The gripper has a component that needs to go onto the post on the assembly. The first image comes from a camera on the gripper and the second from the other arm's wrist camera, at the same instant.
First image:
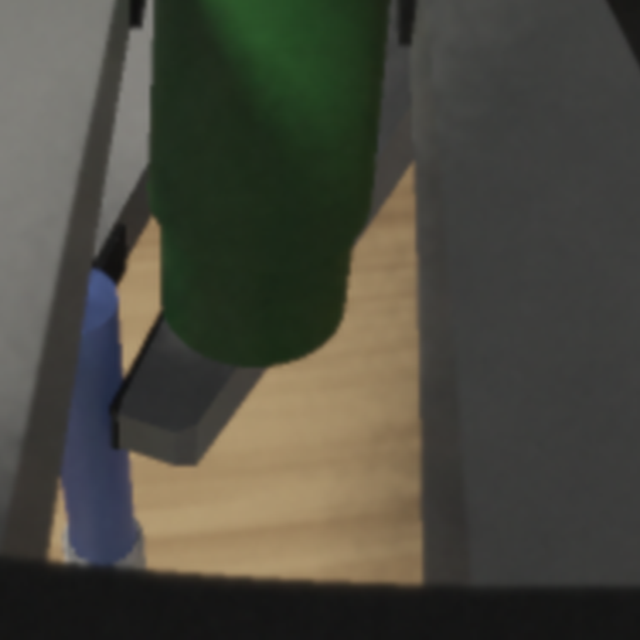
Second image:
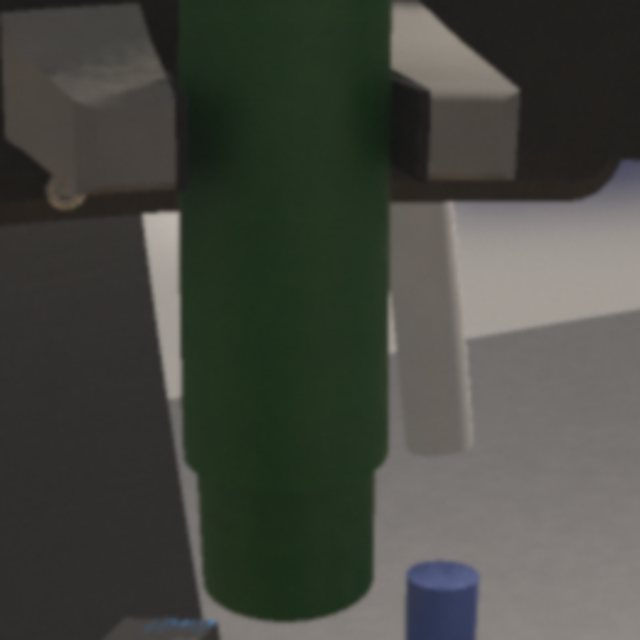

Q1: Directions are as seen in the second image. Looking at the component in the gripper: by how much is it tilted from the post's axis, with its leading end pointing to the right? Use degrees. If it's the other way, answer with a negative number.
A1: 0
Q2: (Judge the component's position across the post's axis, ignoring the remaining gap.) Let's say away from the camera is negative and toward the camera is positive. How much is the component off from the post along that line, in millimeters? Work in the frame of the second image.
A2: +3.3 mm
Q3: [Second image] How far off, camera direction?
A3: 3.3 mm too close to the camera.
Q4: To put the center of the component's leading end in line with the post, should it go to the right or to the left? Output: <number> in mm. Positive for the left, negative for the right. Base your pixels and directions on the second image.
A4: -12.7
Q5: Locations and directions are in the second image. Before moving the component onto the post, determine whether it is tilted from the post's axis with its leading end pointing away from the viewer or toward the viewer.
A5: away
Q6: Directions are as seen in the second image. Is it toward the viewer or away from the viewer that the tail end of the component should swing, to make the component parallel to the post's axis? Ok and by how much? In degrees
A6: away, 6°
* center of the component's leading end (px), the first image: (252, 300)
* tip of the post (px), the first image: (77, 298)
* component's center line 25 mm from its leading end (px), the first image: (269, 43)
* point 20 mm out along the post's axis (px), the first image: (60, 121)
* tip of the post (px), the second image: (442, 574)
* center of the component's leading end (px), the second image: (288, 580)
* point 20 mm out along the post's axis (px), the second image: (451, 339)
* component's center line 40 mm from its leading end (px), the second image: (285, 70)
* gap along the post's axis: 0.8 mm
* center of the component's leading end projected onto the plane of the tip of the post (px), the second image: (288, 589)
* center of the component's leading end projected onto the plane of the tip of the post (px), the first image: (252, 306)
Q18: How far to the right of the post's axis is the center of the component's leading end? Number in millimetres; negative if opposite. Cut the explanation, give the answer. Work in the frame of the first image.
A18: 13.1
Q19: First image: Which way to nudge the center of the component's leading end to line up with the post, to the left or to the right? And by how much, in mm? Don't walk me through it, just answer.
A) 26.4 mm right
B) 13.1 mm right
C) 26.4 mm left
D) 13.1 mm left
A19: D
